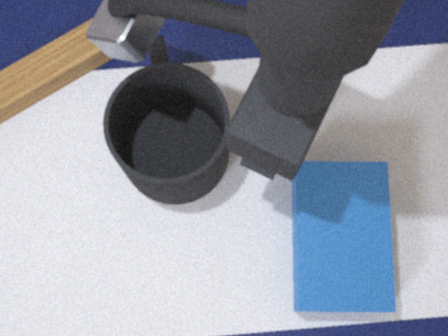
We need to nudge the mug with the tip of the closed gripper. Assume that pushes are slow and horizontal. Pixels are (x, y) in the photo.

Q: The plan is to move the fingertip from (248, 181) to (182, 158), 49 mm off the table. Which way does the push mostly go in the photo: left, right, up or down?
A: left

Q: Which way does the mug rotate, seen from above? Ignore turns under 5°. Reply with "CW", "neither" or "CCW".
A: CW
